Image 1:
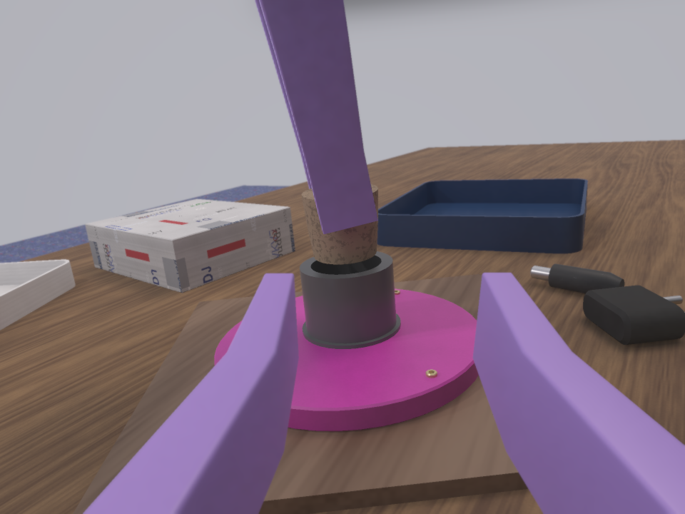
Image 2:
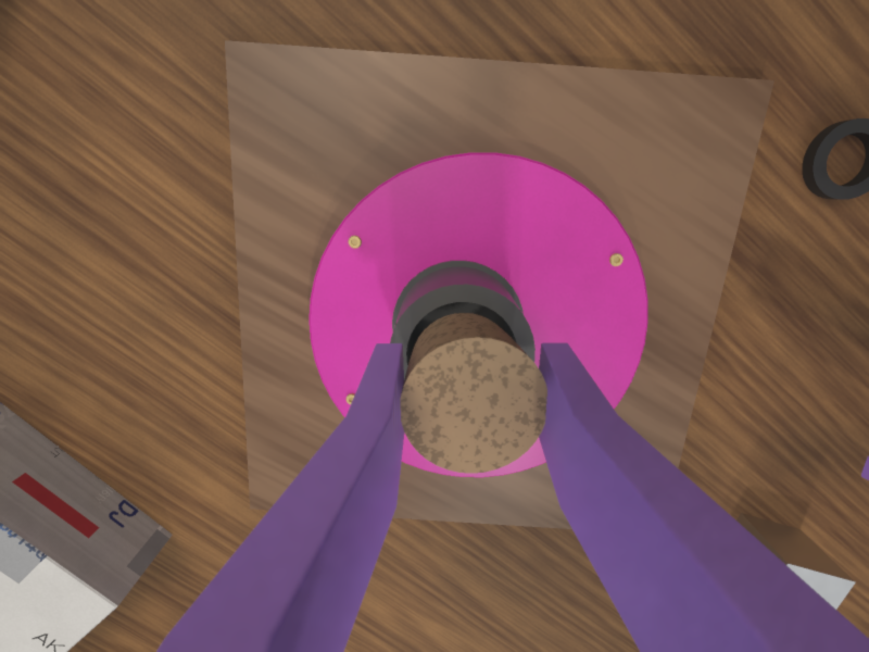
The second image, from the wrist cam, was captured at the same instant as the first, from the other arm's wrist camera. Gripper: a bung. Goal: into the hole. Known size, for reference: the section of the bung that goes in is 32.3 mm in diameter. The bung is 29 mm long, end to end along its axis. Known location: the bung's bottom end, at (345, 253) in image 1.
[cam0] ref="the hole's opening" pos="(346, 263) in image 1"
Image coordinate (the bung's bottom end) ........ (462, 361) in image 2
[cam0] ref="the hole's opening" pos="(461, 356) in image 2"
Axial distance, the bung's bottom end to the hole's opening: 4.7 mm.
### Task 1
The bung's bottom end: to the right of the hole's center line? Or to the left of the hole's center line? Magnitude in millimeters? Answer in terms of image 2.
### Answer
0 mm
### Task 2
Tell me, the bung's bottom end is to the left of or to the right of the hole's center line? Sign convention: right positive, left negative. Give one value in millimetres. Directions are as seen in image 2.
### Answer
0
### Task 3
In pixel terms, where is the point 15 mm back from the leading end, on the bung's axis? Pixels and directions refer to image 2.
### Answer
(467, 382)
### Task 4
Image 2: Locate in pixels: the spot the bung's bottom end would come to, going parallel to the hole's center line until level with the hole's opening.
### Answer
(461, 355)
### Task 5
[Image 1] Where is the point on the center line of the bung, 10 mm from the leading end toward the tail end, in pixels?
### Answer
(343, 232)
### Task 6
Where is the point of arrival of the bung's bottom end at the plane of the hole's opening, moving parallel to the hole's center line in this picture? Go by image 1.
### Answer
(346, 262)
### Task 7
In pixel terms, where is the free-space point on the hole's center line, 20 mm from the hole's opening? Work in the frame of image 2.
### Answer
(465, 383)
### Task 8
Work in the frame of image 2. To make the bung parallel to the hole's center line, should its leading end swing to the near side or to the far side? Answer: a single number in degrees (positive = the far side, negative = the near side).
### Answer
1
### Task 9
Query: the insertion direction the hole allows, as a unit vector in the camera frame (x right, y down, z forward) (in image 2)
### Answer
[0.01, -0.29, 0.96]
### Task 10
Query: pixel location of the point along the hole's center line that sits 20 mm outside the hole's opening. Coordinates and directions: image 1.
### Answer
(342, 221)
